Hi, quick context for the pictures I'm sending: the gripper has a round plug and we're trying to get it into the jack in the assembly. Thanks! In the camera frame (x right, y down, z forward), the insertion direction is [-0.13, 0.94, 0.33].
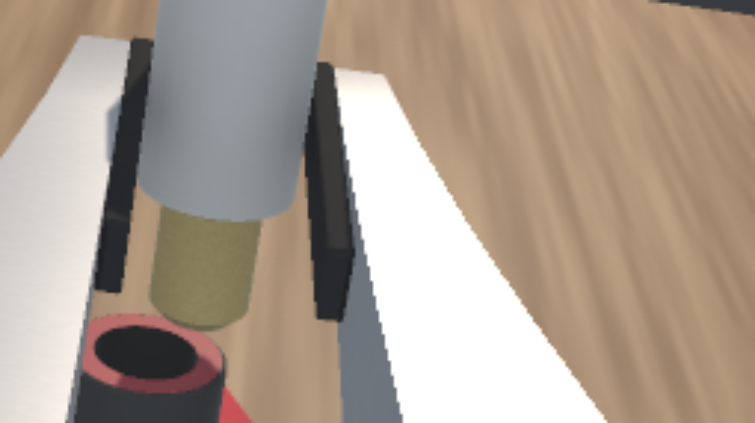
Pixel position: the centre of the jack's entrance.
(146, 352)

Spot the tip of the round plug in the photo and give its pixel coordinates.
(196, 313)

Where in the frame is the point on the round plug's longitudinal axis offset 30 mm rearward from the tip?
(238, 29)

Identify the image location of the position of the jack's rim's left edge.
(93, 345)

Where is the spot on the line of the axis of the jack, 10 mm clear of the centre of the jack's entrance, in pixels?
(158, 261)

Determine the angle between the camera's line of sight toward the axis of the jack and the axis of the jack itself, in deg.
60°

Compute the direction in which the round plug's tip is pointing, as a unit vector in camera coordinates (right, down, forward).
[-0.13, 0.94, 0.33]

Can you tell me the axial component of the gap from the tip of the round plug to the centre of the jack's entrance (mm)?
3.3 mm

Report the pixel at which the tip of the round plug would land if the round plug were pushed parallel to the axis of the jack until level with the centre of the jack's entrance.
(192, 343)

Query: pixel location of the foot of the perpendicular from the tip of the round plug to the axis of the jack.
(150, 322)

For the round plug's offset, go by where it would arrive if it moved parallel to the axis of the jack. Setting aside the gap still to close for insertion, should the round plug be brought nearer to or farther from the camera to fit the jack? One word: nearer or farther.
nearer
